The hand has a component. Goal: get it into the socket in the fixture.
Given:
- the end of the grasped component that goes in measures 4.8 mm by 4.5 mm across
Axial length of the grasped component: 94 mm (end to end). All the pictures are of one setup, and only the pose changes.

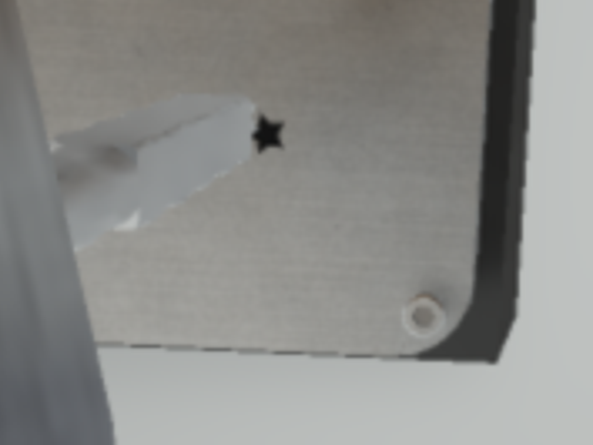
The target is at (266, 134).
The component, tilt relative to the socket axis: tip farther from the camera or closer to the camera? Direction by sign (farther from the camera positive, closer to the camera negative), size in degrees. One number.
3

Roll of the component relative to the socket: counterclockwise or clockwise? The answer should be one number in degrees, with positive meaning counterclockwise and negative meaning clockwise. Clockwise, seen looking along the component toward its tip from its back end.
1

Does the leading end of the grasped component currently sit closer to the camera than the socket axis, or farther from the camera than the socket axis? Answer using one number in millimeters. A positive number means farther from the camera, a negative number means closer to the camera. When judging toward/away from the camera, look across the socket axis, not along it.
-0.7

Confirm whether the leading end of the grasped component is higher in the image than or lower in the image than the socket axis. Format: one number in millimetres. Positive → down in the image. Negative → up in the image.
-2.3
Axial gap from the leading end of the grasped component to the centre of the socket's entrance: 12.5 mm

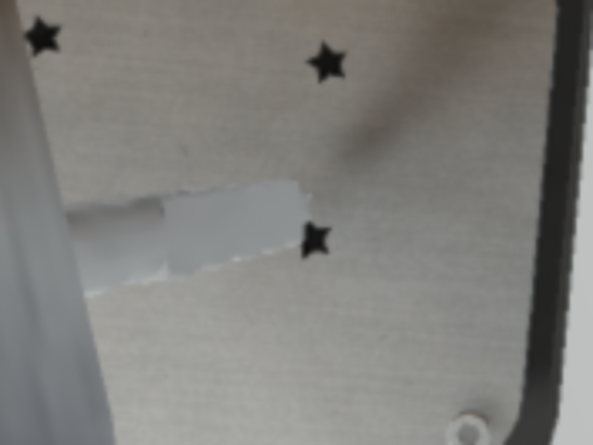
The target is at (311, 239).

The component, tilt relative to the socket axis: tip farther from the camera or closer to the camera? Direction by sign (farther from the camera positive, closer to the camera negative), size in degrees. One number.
0

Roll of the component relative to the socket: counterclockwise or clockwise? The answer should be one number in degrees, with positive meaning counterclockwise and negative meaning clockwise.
10

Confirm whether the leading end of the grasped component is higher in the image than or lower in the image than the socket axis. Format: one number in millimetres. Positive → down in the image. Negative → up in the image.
-3.9
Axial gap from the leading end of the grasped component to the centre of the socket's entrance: 5.3 mm

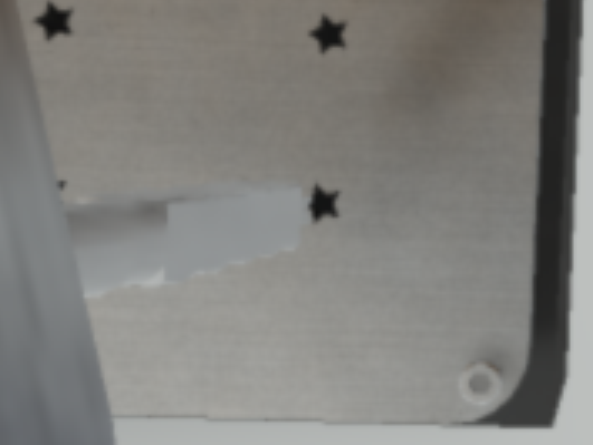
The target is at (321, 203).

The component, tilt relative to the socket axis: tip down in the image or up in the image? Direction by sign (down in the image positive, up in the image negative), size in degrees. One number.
0

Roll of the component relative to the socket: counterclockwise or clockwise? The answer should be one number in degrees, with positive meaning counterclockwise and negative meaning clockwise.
0

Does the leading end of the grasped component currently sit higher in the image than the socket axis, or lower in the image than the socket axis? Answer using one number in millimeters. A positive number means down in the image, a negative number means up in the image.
0.0

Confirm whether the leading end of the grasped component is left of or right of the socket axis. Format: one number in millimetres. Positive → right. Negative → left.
0.0

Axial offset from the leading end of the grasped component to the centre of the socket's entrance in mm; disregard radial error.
Can't tell exactly from nearly end-on: about 1 to 18 mm. A side view would settle it.

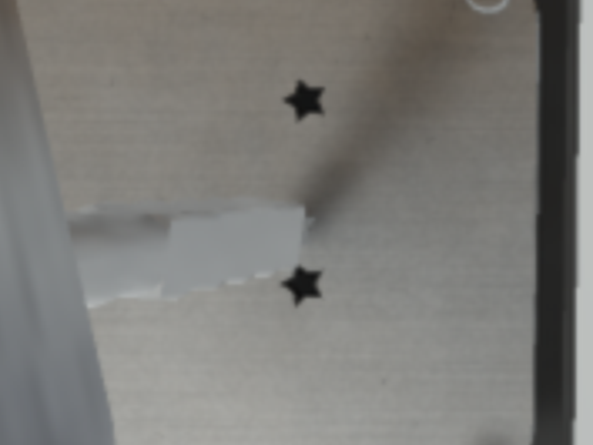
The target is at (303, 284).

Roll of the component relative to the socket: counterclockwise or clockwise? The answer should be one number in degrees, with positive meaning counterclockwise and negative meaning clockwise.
-6

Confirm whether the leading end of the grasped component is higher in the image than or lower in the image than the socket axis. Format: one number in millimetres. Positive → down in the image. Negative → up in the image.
-6.2
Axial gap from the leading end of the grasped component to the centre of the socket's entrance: 0.2 mm

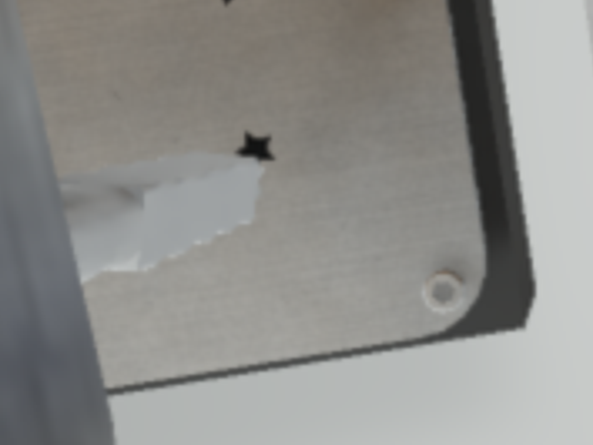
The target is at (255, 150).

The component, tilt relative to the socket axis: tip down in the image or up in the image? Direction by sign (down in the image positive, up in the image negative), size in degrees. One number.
-1

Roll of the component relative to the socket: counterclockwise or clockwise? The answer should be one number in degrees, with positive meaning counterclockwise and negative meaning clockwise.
-15

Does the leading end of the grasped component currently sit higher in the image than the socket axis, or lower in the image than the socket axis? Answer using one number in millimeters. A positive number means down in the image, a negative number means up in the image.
3.0

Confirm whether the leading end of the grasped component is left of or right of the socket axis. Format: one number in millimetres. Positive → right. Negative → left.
3.2
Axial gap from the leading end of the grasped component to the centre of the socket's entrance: 15.6 mm

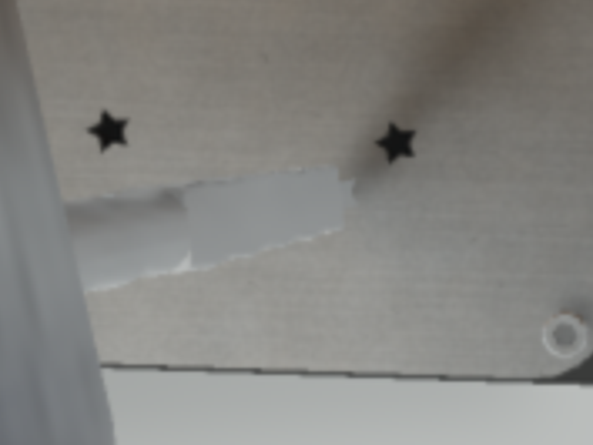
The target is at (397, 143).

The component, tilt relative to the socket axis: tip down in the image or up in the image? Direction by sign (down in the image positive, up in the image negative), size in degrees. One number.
-1

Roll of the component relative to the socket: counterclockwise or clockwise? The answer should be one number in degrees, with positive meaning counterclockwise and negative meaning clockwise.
9

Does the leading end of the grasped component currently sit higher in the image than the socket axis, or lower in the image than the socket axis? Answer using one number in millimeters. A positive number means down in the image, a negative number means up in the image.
5.8

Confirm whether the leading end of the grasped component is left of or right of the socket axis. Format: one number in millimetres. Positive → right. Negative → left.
-5.8

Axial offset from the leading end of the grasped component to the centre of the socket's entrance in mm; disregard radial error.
Can't tell exactly from nearly end-on: about 0 to 8 mm. A side view would settle it.

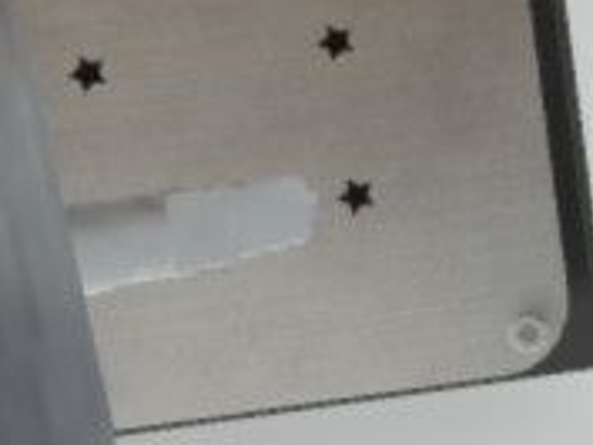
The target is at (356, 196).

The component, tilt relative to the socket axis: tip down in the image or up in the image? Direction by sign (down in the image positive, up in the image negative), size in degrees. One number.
0

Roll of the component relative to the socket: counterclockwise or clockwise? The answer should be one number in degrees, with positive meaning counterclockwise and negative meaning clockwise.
0

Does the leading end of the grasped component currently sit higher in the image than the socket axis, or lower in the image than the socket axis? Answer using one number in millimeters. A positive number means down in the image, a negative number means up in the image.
0.1

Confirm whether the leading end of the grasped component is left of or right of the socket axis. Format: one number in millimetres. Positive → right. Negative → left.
0.0

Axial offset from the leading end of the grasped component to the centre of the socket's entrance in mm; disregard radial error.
Can't tell exactly from nearly end-on: about 14 to 31 mm. A side view would settle it.

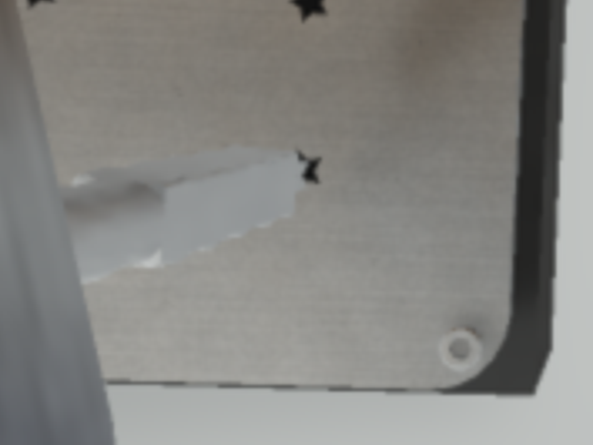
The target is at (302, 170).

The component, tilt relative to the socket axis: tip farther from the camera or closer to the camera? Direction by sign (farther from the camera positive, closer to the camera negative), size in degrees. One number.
0

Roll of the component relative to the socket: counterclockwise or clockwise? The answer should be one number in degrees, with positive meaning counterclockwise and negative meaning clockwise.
-3

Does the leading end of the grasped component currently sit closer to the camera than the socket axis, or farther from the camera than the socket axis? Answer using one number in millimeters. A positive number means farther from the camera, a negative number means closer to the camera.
-2.0

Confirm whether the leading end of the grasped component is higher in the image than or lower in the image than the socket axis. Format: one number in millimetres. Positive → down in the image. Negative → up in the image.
0.2
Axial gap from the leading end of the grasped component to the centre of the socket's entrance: 12.7 mm
